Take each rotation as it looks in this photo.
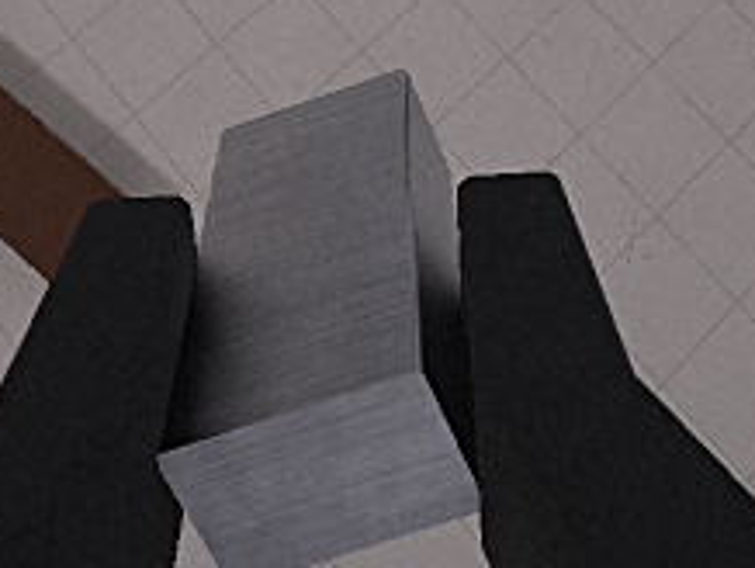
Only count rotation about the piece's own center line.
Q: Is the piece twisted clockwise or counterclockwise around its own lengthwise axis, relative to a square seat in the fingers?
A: Counterclockwise
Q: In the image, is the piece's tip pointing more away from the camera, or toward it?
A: Away
